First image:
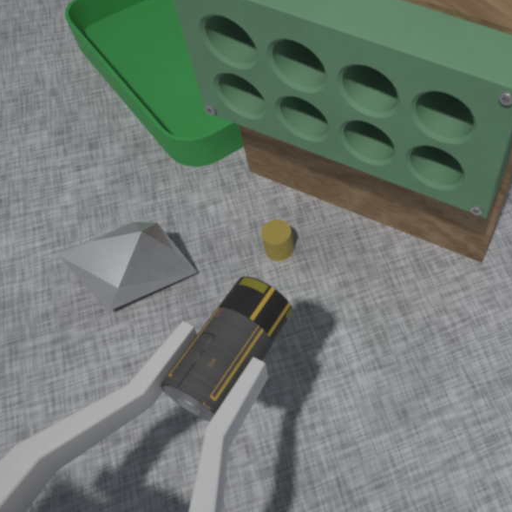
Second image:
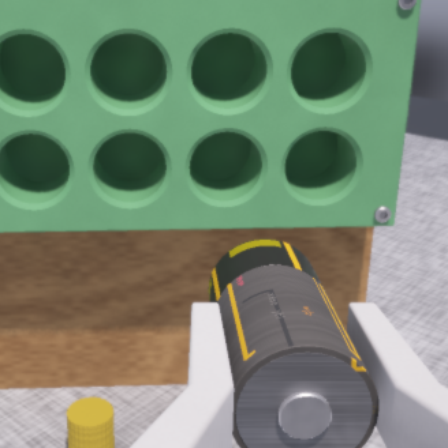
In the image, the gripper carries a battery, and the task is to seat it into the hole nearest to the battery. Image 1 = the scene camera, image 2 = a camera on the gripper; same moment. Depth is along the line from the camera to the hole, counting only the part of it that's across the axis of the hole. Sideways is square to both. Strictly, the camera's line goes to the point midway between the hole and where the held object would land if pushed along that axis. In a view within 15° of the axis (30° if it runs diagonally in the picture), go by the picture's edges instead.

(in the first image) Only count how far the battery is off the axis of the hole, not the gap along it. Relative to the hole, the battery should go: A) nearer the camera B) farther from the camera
A
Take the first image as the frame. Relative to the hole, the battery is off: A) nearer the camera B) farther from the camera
B
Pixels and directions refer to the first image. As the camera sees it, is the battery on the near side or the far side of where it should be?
the far side
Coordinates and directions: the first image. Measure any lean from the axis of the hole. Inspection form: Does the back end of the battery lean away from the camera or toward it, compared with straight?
The back end leans 2° toward the camera.
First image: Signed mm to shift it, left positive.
-3.1 mm
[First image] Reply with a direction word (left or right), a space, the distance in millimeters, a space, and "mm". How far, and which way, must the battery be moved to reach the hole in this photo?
right 3.1 mm
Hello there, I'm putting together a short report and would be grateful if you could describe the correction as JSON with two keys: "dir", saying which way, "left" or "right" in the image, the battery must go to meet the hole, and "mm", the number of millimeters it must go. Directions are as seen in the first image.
{"dir": "right", "mm": 3.1}
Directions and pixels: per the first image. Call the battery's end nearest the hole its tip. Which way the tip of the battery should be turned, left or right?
It should be turned to the left.
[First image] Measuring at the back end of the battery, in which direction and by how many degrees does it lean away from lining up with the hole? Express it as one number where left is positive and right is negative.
+3°
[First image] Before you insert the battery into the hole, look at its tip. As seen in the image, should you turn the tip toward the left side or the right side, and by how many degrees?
The left side, 3 degrees
